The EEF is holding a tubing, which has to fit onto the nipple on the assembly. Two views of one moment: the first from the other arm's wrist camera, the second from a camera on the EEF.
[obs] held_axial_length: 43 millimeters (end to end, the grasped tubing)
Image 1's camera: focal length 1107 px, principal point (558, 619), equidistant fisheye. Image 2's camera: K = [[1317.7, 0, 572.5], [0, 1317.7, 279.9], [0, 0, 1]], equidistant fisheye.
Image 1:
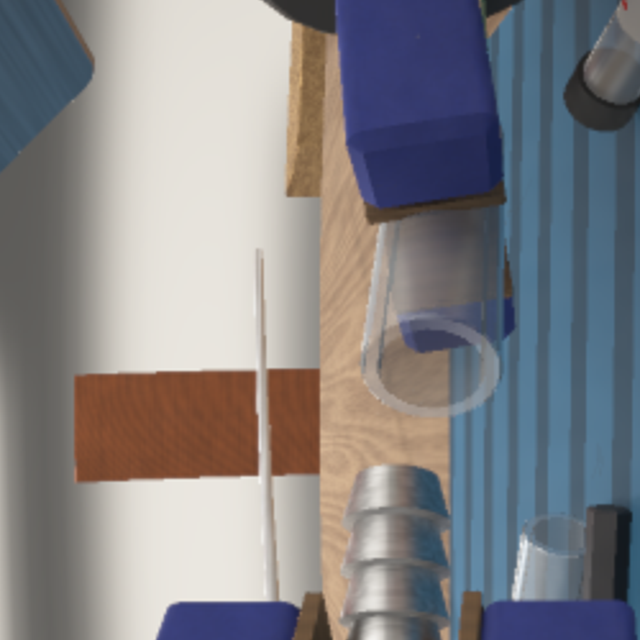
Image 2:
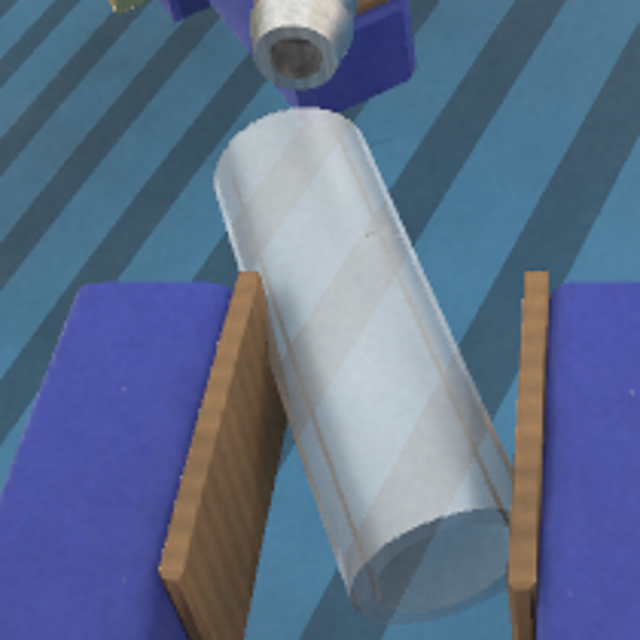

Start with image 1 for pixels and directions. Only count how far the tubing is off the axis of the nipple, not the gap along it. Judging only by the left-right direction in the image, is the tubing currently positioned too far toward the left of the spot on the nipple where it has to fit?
No
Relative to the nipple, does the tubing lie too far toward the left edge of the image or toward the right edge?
It lies too far toward the right edge.
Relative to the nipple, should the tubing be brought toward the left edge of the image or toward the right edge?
It should be brought toward the left edge.
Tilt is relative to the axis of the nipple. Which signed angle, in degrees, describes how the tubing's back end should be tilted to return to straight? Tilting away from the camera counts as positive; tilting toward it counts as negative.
-21°
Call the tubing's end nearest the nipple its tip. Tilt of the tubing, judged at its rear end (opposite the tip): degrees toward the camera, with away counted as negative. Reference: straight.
-21°
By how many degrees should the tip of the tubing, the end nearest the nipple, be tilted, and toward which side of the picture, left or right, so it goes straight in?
2° to the right
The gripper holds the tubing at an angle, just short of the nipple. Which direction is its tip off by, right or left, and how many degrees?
Left, 2 degrees
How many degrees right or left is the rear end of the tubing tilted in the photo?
2° right.
